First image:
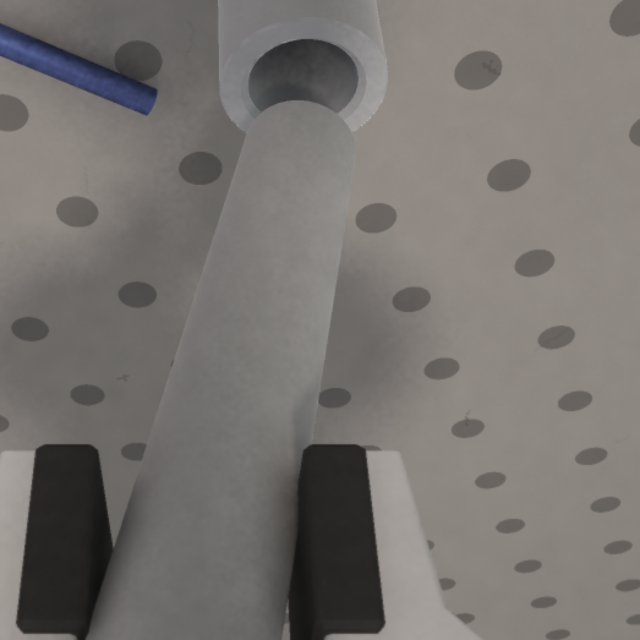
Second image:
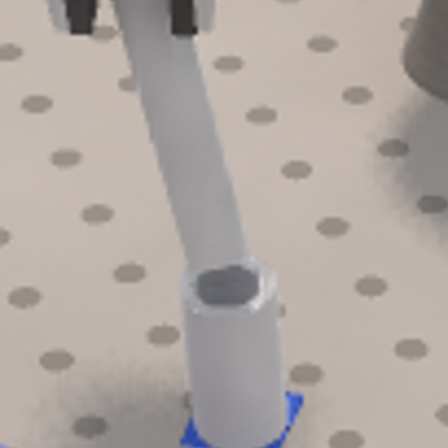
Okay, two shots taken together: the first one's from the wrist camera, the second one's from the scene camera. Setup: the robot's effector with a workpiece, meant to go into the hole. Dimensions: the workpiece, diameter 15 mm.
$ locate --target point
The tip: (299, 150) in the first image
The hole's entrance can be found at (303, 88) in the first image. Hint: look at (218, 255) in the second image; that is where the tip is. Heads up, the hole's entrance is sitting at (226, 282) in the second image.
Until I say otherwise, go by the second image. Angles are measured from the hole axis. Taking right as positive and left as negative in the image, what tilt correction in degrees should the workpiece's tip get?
-9.0°
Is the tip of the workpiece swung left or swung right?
It's swung right.
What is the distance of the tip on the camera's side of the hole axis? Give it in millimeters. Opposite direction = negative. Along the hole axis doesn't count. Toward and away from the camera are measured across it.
+2.0
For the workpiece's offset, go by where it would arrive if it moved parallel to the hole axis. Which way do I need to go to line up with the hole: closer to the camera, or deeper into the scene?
Deeper into the scene.
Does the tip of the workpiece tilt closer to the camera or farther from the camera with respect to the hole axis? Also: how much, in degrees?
closer, 14.9°
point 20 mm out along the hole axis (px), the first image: (312, 193)
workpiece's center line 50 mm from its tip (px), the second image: (160, 47)
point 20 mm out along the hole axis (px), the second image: (219, 214)
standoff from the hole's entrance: 10.0 mm
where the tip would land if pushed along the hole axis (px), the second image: (222, 288)
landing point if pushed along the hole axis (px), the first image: (295, 100)
